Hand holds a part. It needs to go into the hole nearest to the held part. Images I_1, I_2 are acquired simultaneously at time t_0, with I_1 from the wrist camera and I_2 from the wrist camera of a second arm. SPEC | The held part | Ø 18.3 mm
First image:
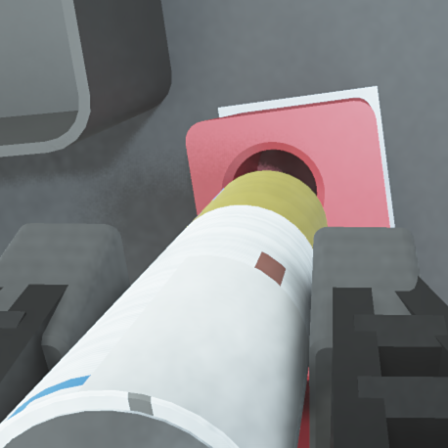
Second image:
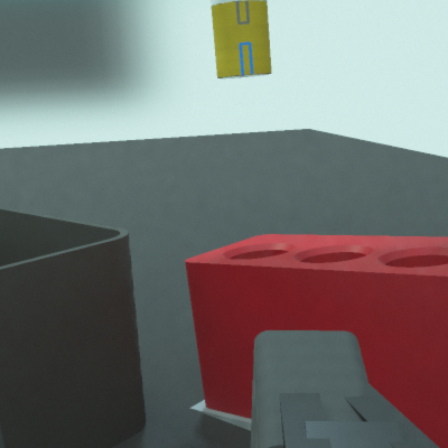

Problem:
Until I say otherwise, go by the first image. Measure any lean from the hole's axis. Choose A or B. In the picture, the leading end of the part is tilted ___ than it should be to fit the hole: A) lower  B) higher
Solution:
B
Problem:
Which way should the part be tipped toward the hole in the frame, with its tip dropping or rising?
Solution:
dropping
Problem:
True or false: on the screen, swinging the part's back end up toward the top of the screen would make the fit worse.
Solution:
False
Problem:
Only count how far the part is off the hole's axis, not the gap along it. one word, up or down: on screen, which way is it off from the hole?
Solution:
up
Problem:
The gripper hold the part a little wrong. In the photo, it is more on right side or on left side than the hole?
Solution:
Right side
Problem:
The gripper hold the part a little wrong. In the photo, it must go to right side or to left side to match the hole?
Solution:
Left side
